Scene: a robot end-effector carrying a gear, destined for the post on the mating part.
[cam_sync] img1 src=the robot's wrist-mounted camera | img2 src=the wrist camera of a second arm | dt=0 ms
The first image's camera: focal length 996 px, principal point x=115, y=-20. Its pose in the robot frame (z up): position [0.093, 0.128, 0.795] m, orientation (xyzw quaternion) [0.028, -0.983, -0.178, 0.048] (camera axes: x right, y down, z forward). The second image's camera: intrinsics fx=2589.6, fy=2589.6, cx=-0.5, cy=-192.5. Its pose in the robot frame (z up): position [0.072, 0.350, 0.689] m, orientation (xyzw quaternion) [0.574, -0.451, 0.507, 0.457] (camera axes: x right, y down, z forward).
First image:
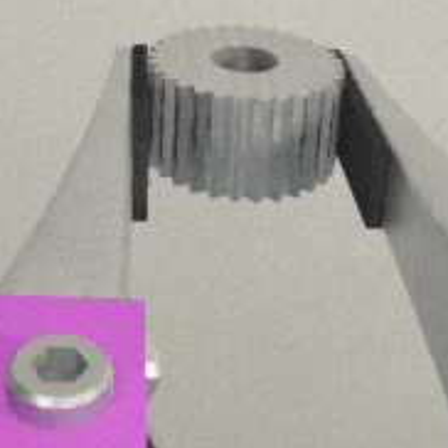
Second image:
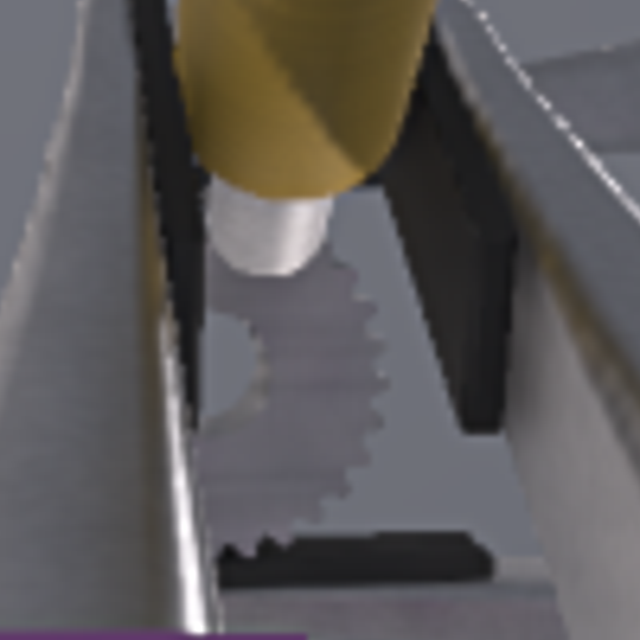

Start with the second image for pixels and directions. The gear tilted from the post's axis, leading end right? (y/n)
Yes
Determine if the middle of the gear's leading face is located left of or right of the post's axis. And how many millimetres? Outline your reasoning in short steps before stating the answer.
Leading end at x=208, y=374, post at x=263, y=226
Gap along the axis ≈ 28.9 mm
Pushed straight on, it lands at x=229, y=225
Its miss has a component of 34.4 px left
Scale that way ≈ 19.52 px/mm
Offset = 34.4 / 19.52 = 1.8 mm
Answer: Left, 1.8 mm
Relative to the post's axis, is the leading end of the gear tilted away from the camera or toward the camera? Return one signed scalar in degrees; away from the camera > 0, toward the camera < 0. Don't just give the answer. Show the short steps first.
Leading end at x=208, y=374
10 mm back along its center line: x=198, y=360
If it were straight, that would be at x=202, y=416
The difference has a component of 51.0 px away from the camera
At about 15.14 px/mm, that's 51.0 / 15.14 = 3.4 mm
Its back end leans asin(3.4 / 10) = 20° that way, so its leading end points toward the camera
Answer: -20
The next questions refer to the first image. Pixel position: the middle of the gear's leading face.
x=238, y=153
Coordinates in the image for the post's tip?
x=147, y=351
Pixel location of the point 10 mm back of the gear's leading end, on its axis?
x=243, y=75
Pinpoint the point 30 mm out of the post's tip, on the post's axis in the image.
x=244, y=153
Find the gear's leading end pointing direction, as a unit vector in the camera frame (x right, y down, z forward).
[-0.02, 0.95, 0.31]
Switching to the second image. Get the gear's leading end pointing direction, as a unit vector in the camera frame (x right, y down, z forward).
[-0.02, -0.13, -0.99]
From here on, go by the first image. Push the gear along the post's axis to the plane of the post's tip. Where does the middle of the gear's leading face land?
x=146, y=342
